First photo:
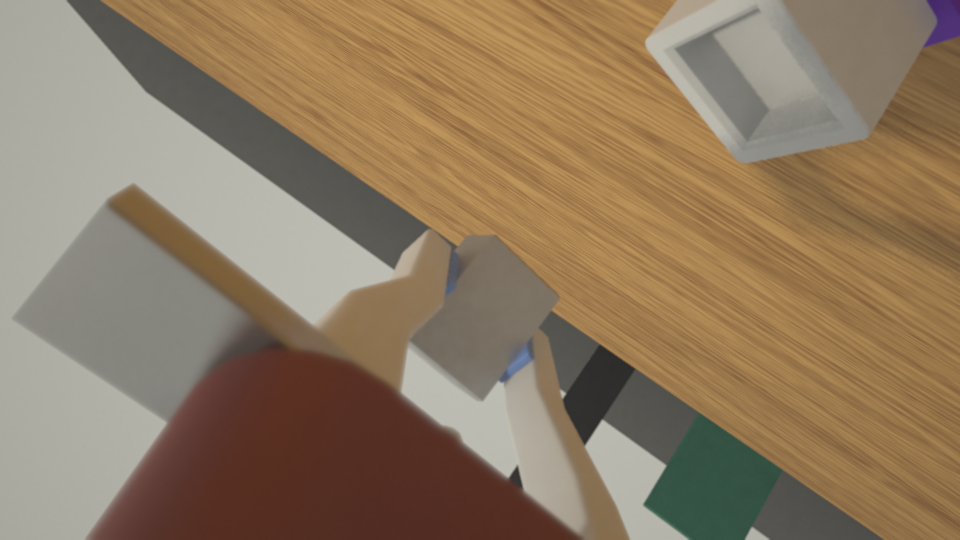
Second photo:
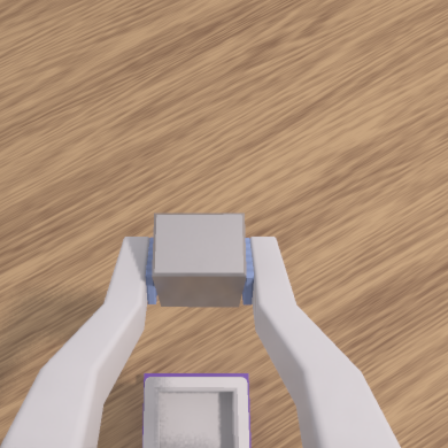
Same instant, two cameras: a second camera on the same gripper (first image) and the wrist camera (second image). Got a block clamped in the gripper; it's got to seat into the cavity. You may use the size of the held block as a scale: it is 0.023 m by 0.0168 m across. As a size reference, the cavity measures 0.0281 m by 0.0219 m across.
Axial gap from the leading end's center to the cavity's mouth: 0.049 m
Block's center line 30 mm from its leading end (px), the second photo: (199, 245)
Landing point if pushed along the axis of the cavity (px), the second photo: (199, 309)
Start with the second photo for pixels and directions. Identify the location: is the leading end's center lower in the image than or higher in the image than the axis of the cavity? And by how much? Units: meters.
Higher, 0.041 m
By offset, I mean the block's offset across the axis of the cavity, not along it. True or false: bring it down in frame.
True
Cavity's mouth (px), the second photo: (196, 422)
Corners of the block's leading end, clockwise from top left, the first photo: (471, 235), (496, 234), (558, 294), (529, 289)
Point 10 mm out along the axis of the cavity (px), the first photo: (725, 121)
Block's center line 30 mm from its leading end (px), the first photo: (437, 361)
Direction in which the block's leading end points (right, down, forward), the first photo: [0.61, -0.76, 0.21]
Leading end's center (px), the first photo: (514, 263)
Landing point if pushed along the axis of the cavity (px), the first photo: (619, 125)
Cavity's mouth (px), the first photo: (748, 87)
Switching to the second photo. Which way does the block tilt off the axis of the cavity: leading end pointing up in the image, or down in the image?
Down
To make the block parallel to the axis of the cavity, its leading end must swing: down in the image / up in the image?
Up
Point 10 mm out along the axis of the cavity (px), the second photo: (195, 422)
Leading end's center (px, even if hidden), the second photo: (200, 280)
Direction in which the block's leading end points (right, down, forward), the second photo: [0.04, 0.36, 0.93]
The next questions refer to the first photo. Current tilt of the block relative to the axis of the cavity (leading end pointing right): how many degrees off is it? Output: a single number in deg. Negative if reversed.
0.9
